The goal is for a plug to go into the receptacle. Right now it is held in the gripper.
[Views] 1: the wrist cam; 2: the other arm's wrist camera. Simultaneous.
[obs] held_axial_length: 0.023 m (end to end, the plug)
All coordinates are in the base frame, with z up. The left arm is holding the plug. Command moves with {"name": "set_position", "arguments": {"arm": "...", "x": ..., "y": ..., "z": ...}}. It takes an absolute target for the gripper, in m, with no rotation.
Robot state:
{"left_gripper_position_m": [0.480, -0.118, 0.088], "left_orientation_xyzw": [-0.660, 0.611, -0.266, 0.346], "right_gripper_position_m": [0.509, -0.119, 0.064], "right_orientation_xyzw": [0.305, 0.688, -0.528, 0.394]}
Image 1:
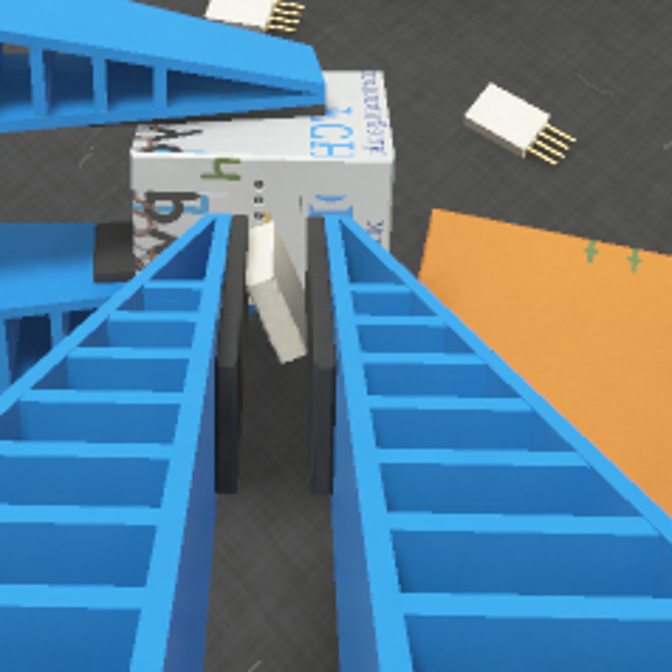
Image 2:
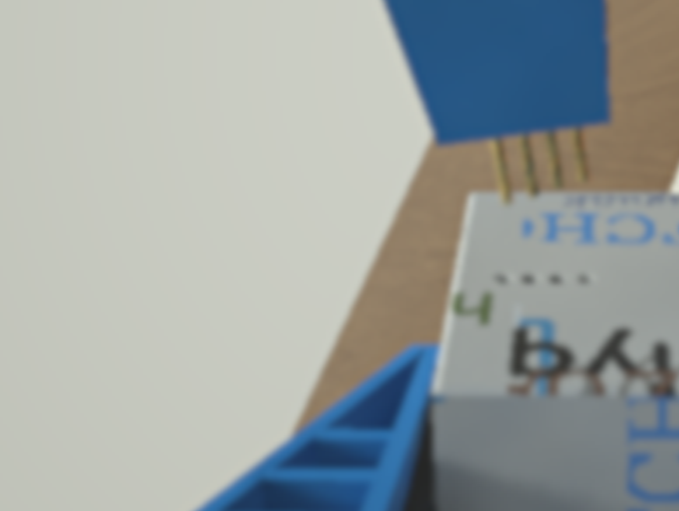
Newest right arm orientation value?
[0.305, 0.688, -0.528, 0.394]
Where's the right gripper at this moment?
[0.509, -0.119, 0.064]
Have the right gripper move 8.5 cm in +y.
{"name": "set_position", "arguments": {"arm": "right", "x": 0.509, "y": -0.034, "z": 0.064}}
